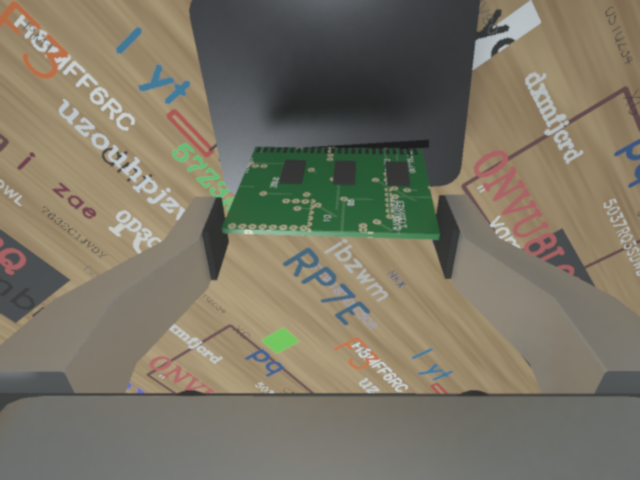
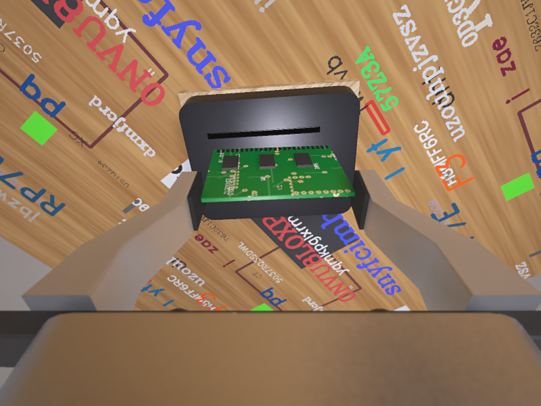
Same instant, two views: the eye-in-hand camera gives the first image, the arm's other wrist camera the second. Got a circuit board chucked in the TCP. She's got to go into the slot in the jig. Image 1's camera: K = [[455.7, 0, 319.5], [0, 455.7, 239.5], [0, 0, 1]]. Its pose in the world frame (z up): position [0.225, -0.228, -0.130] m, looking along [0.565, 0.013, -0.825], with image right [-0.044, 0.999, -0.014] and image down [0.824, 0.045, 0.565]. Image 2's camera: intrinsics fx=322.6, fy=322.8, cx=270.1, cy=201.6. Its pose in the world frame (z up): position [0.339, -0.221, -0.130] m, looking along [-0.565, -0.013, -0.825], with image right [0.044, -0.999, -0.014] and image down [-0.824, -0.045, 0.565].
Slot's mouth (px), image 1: (349, 148)
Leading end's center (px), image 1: (337, 149)
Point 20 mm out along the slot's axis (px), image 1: (352, 177)
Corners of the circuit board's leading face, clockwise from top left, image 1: (257, 146), (419, 148), (419, 153), (257, 151)
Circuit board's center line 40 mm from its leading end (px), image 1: (329, 229)
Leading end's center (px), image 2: (271, 148)
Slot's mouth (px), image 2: (263, 133)
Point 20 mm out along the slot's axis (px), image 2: (261, 152)
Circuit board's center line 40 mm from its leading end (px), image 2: (278, 194)
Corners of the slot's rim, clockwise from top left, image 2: (207, 133), (319, 126), (319, 132), (208, 139)
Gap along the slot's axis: 9.1 mm
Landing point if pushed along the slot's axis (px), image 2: (272, 140)
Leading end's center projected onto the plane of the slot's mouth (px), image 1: (337, 138)

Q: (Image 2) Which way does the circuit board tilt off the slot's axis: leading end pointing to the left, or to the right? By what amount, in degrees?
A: Left, 3°

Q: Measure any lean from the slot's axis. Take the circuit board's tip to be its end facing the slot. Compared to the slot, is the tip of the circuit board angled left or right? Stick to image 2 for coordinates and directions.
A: Left.

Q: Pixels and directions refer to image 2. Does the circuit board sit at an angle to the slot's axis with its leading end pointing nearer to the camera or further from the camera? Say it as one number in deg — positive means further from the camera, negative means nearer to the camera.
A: +4

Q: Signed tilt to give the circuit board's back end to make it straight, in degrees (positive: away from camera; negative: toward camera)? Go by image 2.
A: +4°

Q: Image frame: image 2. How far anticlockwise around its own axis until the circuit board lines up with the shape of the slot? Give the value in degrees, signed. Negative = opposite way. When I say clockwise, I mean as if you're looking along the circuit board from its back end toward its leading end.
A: +3

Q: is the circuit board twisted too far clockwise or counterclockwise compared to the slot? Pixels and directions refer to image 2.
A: clockwise

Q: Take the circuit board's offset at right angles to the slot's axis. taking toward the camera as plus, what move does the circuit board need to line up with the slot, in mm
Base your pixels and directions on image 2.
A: +3.3 mm

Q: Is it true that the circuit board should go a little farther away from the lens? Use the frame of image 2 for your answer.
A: No
